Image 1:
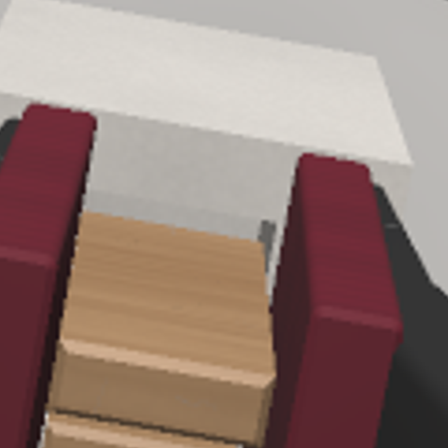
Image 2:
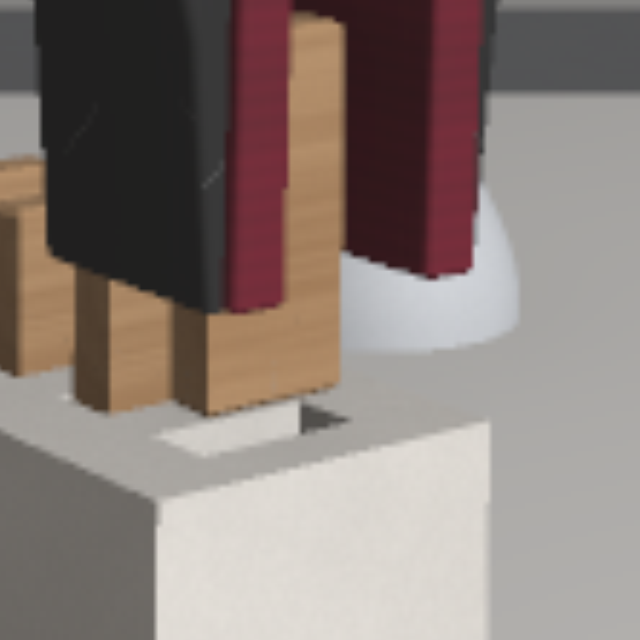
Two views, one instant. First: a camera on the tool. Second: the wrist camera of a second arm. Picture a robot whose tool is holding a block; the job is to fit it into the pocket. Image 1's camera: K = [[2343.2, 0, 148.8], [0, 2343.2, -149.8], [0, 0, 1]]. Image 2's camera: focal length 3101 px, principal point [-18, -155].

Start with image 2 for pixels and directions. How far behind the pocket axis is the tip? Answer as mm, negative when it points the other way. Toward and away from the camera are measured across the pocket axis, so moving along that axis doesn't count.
0.1
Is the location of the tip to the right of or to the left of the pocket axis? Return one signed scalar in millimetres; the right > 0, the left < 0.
0.2
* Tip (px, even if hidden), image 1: [167, 254]
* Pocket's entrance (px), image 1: [170, 245]
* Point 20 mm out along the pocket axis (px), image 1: [165, 326]
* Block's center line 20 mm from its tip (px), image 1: [163, 337]
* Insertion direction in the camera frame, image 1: [0.02, -0.12, 0.99]
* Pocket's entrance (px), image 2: [253, 428]
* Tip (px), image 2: [255, 398]
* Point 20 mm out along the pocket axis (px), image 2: [255, 196]
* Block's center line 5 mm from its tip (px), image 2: [255, 340]
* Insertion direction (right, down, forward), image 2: [0.00, 0.99, 0.13]
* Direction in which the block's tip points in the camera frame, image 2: [0.01, 0.99, 0.13]
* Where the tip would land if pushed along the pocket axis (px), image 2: [255, 427]
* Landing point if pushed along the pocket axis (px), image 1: [167, 245]
